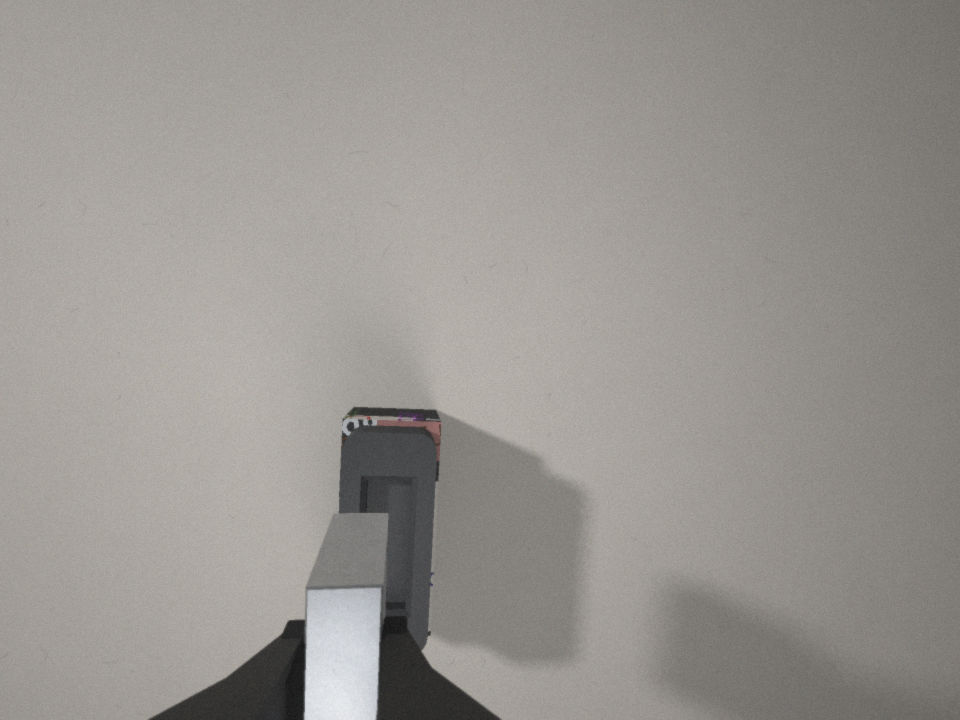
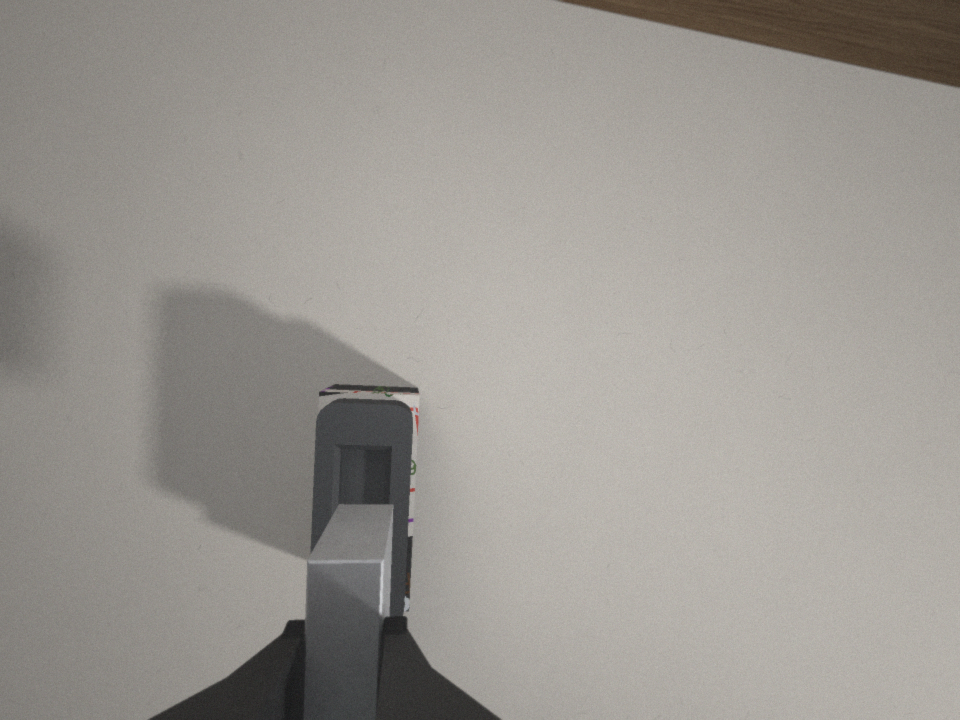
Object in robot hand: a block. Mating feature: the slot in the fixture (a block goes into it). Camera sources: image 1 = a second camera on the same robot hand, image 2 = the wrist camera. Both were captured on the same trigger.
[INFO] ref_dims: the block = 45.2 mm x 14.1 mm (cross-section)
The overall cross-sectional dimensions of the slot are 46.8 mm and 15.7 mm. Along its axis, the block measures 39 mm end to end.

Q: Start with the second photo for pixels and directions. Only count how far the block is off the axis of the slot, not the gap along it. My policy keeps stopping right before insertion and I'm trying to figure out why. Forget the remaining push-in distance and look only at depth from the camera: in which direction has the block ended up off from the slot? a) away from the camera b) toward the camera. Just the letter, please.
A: a

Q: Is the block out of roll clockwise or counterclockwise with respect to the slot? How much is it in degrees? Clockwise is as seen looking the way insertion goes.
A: Counterclockwise, 1°

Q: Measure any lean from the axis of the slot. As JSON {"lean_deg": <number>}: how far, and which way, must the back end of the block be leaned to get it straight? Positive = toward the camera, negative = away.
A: {"lean_deg": -2}

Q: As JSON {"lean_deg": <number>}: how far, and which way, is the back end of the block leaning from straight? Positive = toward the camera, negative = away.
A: {"lean_deg": 2}

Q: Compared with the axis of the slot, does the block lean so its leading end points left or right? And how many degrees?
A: Right, 1°

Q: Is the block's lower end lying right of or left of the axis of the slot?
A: Right
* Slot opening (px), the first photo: (386, 547)
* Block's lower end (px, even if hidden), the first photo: (358, 595)
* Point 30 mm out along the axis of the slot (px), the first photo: (381, 587)
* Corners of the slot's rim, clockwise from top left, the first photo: (366, 481), (411, 482), (405, 611), (360, 612)
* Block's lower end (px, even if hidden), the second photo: (363, 588)
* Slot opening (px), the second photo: (360, 517)
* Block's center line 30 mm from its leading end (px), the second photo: (347, 653)
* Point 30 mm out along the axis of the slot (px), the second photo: (350, 551)
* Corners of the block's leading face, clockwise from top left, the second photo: (340, 505), (391, 505), (385, 671), (334, 673)
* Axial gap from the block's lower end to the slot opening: 43.9 mm
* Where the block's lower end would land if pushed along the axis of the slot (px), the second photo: (374, 529)
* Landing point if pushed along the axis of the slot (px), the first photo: (371, 535)

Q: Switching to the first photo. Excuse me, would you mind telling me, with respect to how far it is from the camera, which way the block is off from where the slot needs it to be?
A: Too near the camera

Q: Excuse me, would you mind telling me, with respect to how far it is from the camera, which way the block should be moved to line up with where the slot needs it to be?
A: Farther from the camera
